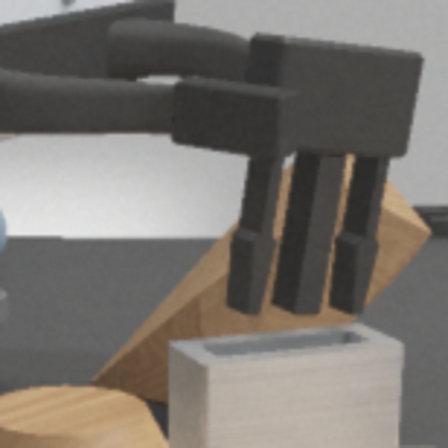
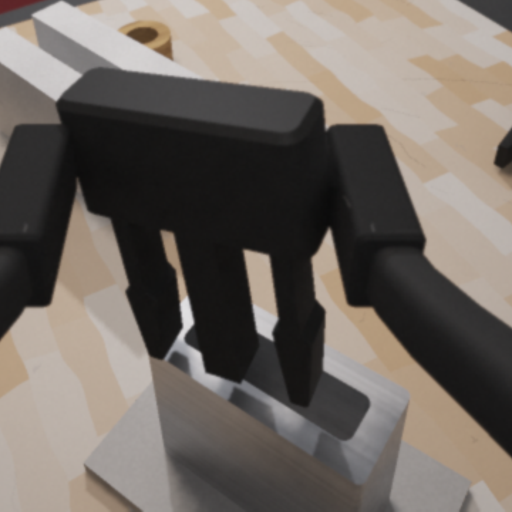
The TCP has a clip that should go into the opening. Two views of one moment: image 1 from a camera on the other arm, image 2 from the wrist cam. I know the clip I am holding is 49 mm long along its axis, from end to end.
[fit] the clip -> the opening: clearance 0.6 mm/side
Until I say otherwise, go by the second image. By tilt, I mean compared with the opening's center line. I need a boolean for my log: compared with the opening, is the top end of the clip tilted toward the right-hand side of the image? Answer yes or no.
no
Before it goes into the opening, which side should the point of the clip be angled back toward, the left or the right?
It should be angled back toward the left.
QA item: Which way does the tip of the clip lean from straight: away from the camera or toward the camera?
The tip leans 5° toward the camera.
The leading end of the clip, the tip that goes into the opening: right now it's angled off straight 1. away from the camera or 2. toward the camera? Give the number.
2
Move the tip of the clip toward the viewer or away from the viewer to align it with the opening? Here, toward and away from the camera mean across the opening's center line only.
away
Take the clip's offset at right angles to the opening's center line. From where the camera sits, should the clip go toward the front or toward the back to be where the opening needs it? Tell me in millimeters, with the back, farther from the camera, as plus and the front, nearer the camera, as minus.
+1.7 mm
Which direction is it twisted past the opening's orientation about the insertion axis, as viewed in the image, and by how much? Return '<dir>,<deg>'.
counterclockwise,11
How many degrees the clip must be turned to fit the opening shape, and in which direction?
11° clockwise
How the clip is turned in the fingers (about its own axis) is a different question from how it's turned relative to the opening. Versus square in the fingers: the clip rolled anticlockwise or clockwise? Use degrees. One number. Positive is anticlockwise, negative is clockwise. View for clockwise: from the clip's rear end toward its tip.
-27
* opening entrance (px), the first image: (285, 343)
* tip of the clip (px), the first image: (294, 310)
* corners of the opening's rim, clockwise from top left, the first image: (197, 345), (350, 330), (373, 341), (217, 357)
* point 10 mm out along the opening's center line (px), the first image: (287, 289)
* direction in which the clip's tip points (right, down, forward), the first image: [-0.12, 0.96, 0.27]
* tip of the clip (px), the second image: (233, 361)
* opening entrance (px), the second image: (272, 368)
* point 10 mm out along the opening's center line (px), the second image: (272, 330)
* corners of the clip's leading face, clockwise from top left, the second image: (169, 320), (324, 367), (307, 408), (147, 355)
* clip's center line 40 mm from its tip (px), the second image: (192, 154)
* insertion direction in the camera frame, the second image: [0.06, 0.81, 0.59]
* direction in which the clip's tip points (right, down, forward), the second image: [0.15, 0.85, 0.50]
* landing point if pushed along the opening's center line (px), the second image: (234, 378)
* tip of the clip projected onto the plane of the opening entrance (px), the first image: (294, 335)
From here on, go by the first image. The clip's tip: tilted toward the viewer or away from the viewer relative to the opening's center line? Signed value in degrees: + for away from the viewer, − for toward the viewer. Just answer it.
-2
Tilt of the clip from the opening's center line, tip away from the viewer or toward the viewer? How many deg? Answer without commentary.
toward, 2 degrees
